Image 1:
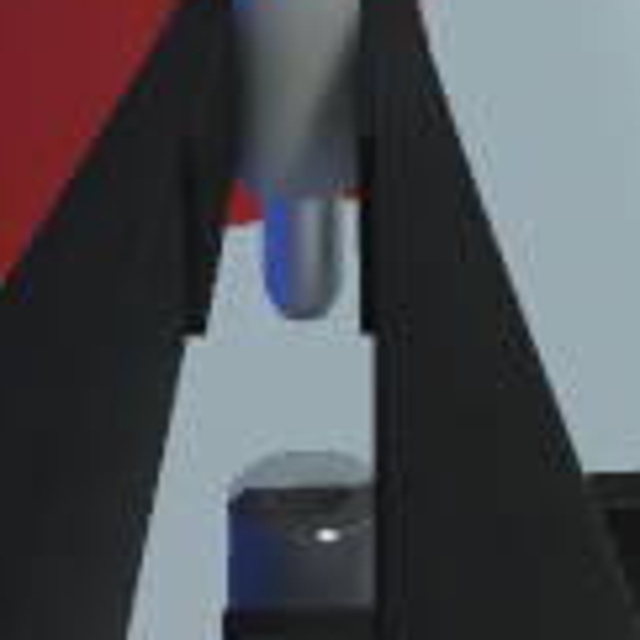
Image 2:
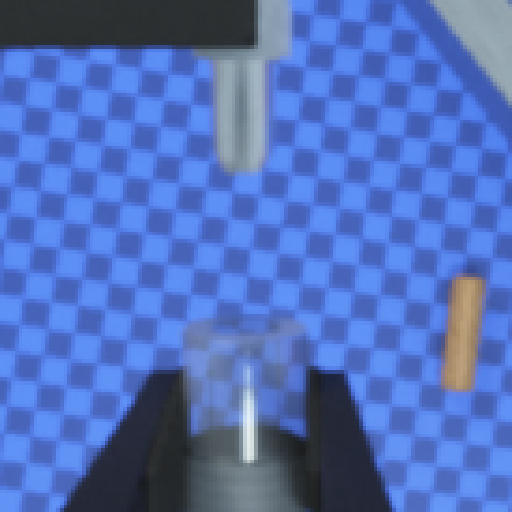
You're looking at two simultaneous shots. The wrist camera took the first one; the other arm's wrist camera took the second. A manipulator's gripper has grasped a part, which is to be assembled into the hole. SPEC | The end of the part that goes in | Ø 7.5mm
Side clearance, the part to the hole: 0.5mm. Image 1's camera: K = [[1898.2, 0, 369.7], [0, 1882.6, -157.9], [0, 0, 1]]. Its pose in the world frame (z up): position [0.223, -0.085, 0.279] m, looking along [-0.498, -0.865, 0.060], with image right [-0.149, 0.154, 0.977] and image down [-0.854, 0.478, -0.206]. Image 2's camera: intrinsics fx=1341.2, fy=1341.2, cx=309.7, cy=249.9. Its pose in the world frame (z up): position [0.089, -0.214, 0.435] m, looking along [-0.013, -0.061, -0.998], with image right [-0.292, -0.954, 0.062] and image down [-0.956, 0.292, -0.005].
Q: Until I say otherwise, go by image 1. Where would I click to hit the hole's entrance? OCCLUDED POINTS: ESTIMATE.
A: x=307, y=490
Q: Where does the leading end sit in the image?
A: x=304, y=308
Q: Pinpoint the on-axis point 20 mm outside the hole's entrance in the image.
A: x=303, y=299
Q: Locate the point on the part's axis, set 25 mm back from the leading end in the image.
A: x=298, y=57
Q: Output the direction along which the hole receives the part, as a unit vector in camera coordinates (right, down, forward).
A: [0.01, 0.98, 0.22]
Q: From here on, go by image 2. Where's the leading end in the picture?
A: x=243, y=171
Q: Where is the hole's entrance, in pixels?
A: x=245, y=327
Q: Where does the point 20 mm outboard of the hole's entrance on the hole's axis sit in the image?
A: x=244, y=163
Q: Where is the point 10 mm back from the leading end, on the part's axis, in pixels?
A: x=242, y=86
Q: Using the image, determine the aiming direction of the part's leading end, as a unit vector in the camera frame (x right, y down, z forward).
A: [0.00, 0.99, 0.17]
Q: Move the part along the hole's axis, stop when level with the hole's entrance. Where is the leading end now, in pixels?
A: x=244, y=327
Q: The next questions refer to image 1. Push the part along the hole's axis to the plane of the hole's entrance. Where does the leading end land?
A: x=308, y=491
